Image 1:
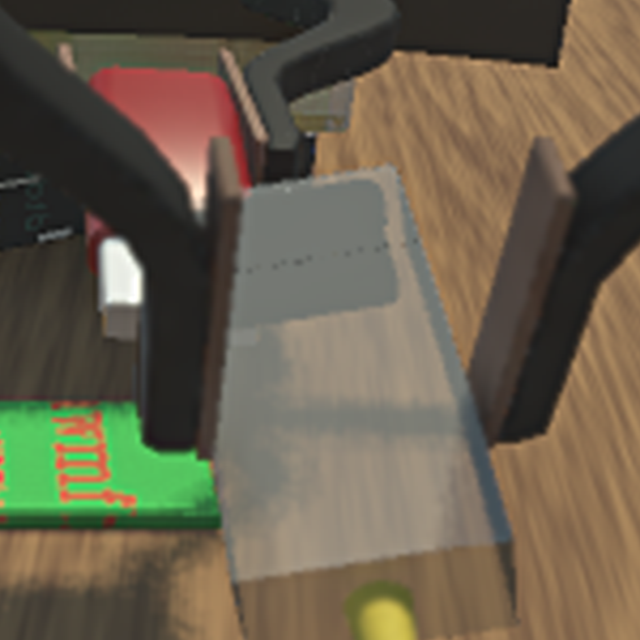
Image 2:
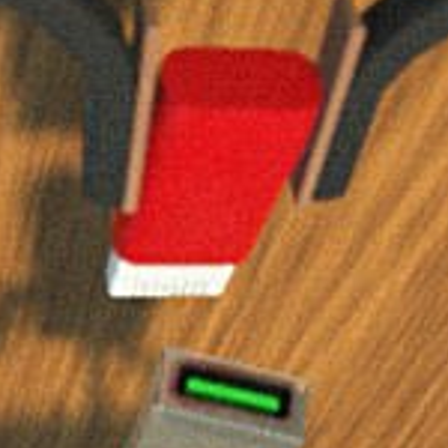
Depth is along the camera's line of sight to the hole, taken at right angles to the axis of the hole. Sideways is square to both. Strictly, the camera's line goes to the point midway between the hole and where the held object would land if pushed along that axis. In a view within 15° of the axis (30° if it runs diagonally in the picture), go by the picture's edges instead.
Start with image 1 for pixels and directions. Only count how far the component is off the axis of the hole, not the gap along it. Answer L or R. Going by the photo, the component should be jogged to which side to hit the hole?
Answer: R
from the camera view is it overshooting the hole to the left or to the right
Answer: to the left
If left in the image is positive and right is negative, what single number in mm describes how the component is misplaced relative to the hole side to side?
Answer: +11.0 mm
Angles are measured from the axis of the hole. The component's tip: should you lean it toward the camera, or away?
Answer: away
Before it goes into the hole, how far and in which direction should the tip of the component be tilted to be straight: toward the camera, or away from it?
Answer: 2° away from the camera
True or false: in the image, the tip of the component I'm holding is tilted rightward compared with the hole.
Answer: False
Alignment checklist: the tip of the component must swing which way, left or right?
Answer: right
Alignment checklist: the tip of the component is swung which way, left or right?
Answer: left
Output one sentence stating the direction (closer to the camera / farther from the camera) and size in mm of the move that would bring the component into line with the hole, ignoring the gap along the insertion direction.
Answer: Move it 11.3 mm closer to the camera.
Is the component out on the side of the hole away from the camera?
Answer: Yes
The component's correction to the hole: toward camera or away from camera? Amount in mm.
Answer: Toward camera, 11.3 mm.
